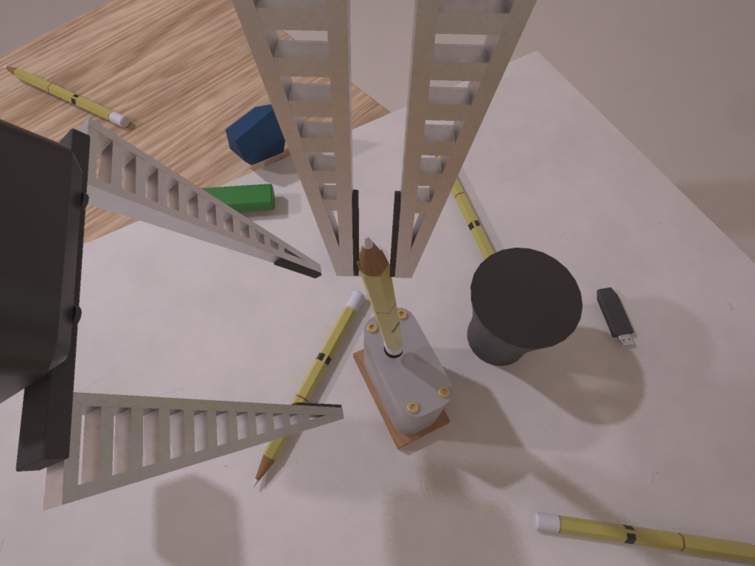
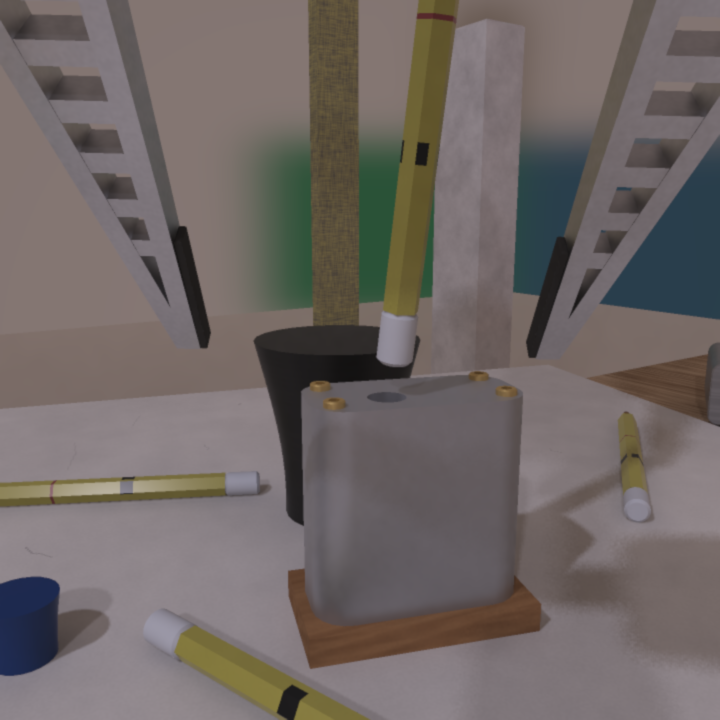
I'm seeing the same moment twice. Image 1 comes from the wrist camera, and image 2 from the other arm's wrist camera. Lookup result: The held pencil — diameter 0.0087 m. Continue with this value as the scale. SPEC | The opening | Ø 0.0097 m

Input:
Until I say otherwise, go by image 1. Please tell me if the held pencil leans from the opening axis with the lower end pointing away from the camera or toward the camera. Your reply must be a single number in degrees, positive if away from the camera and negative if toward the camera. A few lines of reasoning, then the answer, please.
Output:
Lower end at x=394, y=346
50 mm back along its center line: x=387, y=320
If it were straight, that would be at x=401, y=305
The difference has a component of 16.8 px toward the camera
At about 2.41 px/mm, that's 16.8 / 2.41 = 7.0 mm
Its top leans asin(7.0 / 50) = 8° that way, so its lower end points away from the camera
Answer: 8

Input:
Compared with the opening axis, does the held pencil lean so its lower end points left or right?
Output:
Right

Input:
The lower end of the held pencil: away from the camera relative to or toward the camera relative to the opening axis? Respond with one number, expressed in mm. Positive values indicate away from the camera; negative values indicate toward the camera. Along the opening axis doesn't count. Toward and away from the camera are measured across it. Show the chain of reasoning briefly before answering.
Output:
Image 1: lower end at x=394, y=346, opening at x=393, y=348
Image 2: lower end at x=394, y=362, opening at x=386, y=397
Let g be the gap along the axis, d the offset away from image 1's camera, and s the offset to the right in image 1
s ≈ 0.2 mm
In image 1 it looks 1.2 mm out along the axis: 0.31 g + 0.95 d = 1.2
In image 2 it looks 8.4 mm out along the axis: 0.96 g + 0.08 d + 0.25 s = 8.4
Solving: g = 8.8 mm, d = -1.6 mm
Answer: -1.6
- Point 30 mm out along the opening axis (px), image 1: x=397, y=327
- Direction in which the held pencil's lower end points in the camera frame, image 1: [0.10, 0.32, 0.94]
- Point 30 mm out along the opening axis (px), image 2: x=387, y=274
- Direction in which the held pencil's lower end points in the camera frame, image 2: [-0.10, 0.94, 0.33]
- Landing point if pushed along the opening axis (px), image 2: x=393, y=397
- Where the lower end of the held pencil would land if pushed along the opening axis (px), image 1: x=393, y=352

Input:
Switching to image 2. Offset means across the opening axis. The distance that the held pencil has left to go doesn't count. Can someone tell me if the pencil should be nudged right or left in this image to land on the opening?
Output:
It should be nudged left.
